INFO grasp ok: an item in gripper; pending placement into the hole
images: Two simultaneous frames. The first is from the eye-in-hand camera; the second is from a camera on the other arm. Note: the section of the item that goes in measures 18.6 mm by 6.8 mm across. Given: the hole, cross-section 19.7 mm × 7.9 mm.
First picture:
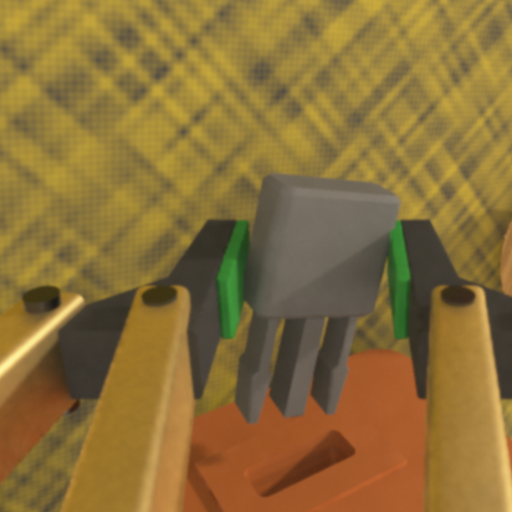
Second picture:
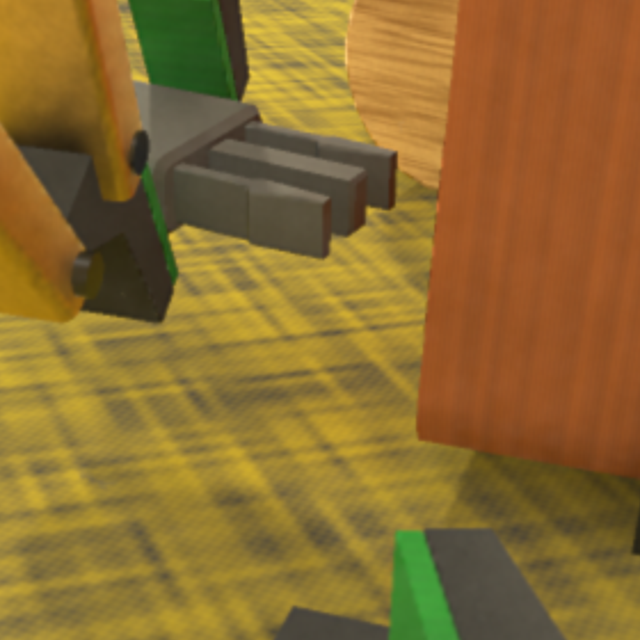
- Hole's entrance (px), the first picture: (301, 461)
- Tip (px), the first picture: (285, 407)
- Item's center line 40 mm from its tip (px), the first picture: (333, 189)
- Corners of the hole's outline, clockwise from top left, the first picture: (241, 470), (335, 427), (358, 452), (261, 500)
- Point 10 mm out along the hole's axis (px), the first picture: (299, 416)
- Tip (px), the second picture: (360, 204)
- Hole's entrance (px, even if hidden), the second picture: (462, 191)
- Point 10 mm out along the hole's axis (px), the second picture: (372, 179)
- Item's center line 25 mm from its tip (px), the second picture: (174, 161)
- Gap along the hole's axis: 10.8 mm
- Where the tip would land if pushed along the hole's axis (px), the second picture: (457, 217)
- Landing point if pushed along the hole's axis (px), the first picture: (287, 456)

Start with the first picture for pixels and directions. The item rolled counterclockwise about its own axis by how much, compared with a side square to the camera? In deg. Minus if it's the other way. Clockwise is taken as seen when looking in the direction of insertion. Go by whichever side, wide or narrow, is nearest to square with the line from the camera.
31.1

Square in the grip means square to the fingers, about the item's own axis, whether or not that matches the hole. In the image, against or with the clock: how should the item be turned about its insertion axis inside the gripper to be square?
with the clock

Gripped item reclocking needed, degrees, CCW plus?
-29.5°

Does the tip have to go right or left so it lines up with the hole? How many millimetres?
Right, 2.4 mm

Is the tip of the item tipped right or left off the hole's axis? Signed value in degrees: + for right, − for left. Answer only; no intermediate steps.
-13.3

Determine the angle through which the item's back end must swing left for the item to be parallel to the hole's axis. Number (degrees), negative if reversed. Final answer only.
13.3

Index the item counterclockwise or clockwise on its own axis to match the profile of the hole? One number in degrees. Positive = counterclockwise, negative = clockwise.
5.0

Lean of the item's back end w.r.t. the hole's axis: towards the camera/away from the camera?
Away

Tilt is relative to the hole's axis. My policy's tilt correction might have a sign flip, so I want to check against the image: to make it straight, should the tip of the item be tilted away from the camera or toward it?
The tip should be tilted away from the camera.

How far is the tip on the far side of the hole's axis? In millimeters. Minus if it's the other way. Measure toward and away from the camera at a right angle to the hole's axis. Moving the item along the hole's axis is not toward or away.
1.6
